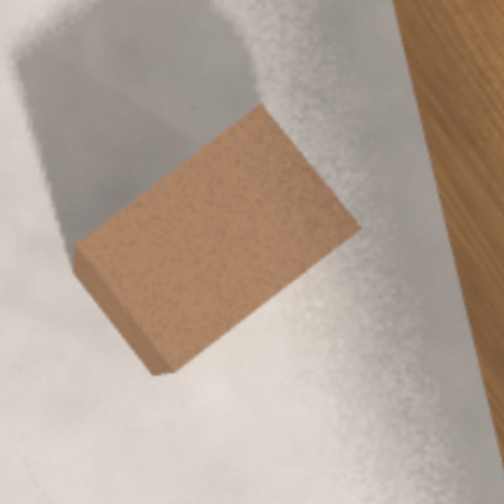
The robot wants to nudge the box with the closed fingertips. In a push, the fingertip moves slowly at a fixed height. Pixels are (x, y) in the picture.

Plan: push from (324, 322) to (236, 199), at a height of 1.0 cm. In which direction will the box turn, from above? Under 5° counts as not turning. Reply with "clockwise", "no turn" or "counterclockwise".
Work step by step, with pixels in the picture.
In the picture, it goes mostly up.
The center of mass is at (201, 253). Projected to the push's height, it's at (193, 261).
The push's line passes right of the center of mass.
Pushing up, right of the center of mass, turns it counterclockwise.
Answer: counterclockwise
